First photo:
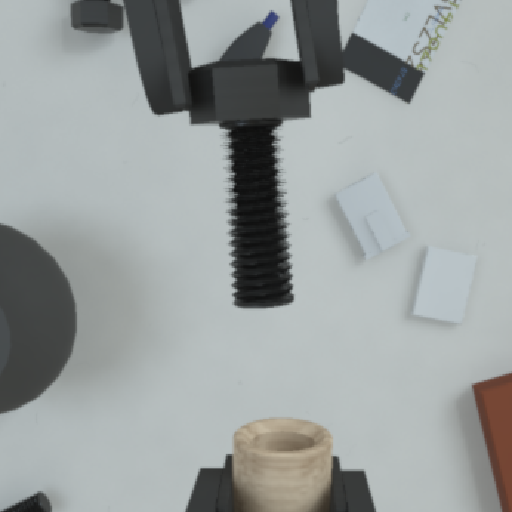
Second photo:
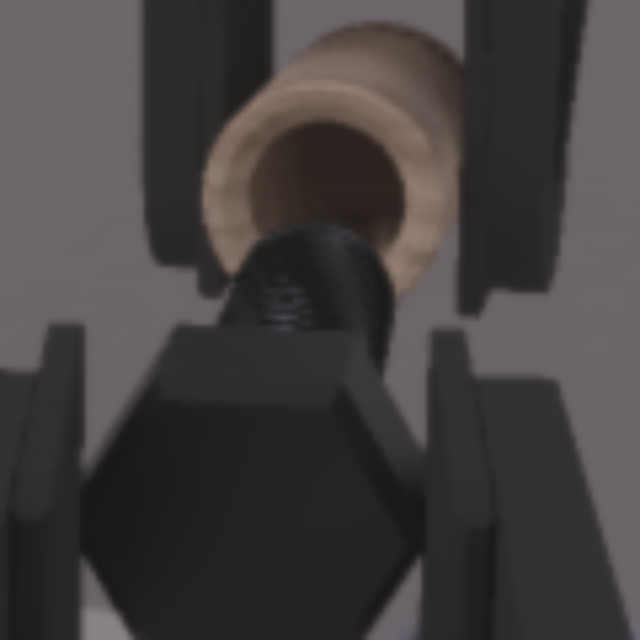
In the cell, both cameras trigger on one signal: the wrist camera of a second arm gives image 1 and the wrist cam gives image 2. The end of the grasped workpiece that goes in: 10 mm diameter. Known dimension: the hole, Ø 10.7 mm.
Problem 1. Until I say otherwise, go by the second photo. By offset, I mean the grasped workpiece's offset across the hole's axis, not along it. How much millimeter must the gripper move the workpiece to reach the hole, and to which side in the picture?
3 mm to the left

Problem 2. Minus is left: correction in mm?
-3 mm

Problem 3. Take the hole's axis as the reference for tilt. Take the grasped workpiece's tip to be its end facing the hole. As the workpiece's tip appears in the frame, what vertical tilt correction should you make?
Tip tilted down

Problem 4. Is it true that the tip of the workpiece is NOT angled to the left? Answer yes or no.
no

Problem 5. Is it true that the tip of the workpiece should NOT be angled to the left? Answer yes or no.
yes
